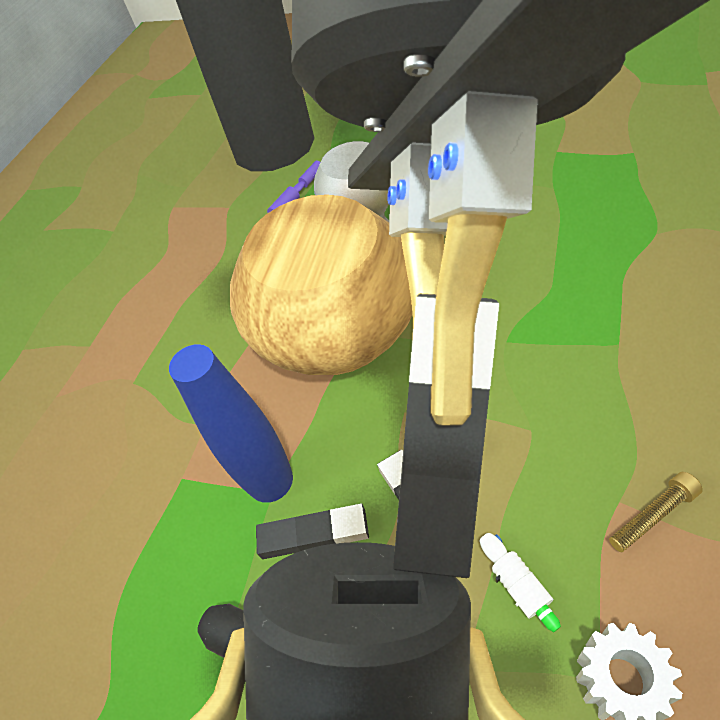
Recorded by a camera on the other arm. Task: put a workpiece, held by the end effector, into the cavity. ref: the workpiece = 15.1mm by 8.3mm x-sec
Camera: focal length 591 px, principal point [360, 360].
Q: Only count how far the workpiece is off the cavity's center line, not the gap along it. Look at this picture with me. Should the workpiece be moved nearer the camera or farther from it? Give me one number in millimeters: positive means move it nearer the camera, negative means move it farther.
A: +5.2 mm
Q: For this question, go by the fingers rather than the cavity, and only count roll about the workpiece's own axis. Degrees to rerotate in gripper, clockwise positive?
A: -15.1°
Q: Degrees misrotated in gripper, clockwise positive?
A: +15.1°
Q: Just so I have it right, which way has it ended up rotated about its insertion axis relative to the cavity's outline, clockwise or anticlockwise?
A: Clockwise
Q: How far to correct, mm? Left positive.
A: 10.3 mm
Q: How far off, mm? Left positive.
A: -10.3 mm
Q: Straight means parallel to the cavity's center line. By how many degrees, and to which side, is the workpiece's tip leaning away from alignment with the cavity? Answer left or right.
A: 4.3 degrees, left
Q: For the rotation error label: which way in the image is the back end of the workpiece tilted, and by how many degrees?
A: Right, 4.3°
